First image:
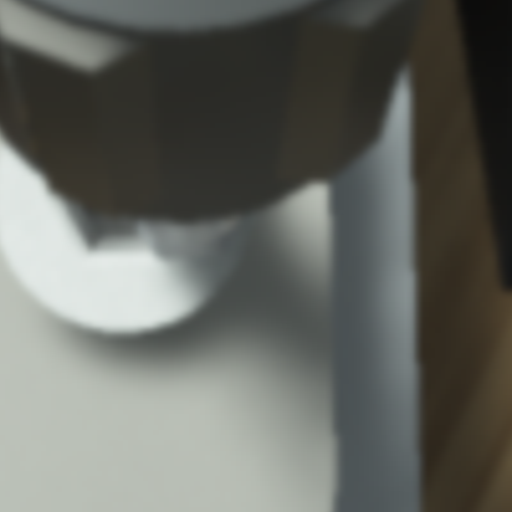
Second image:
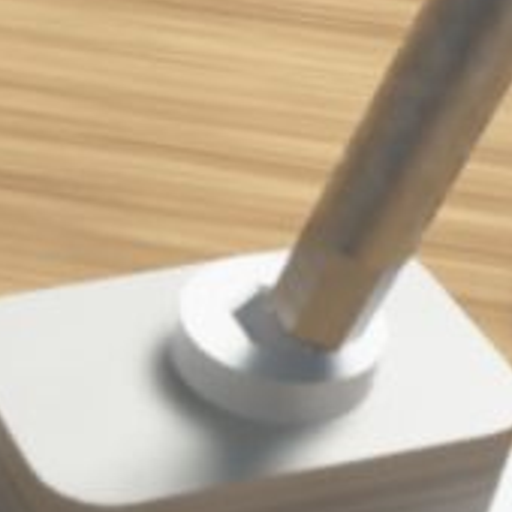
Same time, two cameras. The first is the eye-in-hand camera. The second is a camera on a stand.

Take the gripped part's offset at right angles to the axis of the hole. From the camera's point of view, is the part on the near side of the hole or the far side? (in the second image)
The near side.

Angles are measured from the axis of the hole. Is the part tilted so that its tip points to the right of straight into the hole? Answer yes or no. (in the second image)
no

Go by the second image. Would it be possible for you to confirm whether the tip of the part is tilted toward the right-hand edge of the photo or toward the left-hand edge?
It is tilted toward the left-hand edge.

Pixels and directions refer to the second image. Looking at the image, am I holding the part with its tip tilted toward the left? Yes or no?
Yes

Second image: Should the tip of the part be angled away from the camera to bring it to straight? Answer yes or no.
yes

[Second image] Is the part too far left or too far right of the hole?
right

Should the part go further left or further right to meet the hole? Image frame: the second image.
left

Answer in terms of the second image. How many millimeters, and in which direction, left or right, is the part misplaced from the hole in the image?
2.6 mm, right
